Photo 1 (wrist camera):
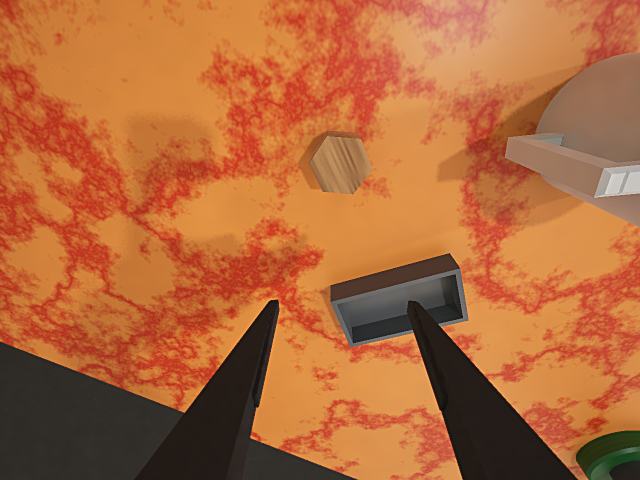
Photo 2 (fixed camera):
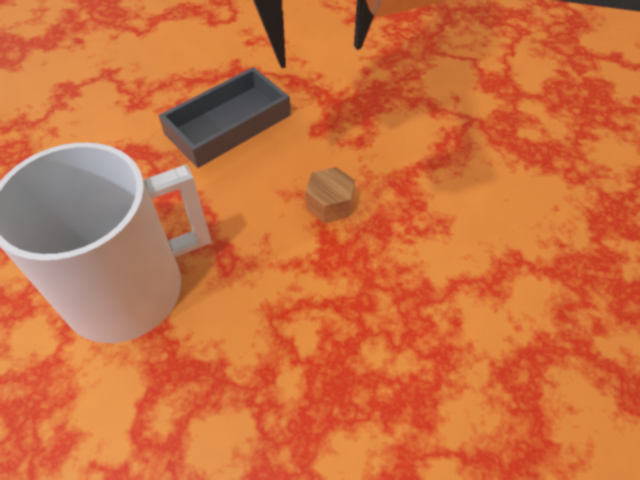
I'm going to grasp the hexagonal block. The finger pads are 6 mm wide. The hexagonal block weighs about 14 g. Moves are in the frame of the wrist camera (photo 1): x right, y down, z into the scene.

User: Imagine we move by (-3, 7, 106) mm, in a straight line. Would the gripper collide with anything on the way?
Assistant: No

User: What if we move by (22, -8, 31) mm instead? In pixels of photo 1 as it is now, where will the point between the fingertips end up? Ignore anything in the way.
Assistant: (383, 275)

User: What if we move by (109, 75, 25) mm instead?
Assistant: (570, 453)
